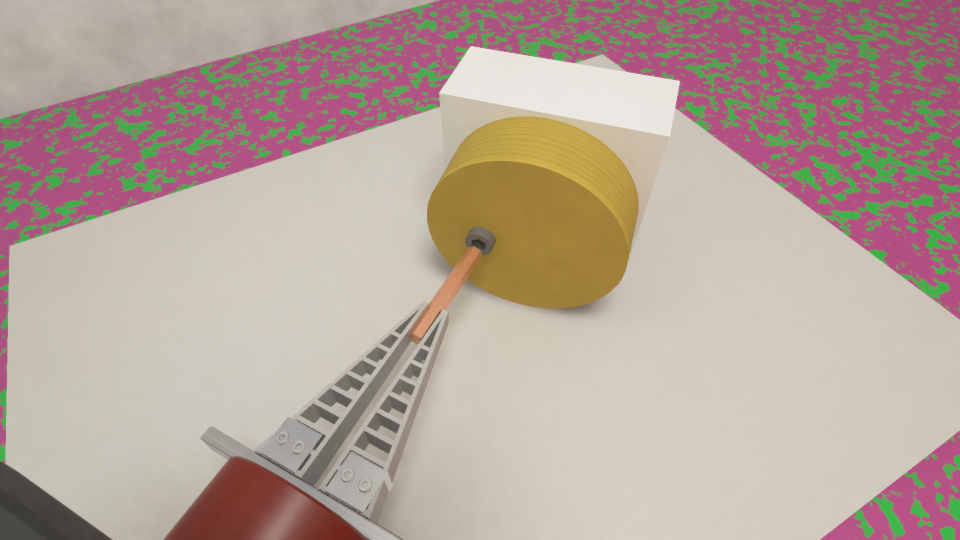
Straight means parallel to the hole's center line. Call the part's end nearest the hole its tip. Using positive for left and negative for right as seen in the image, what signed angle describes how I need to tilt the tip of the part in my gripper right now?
8.2°
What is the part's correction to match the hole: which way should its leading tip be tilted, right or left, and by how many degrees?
Left, 8.2 degrees
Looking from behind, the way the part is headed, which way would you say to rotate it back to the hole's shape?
Clockwise.
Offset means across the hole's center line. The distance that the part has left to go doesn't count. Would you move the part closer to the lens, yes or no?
Yes
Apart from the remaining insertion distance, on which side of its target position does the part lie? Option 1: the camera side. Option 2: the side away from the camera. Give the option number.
2
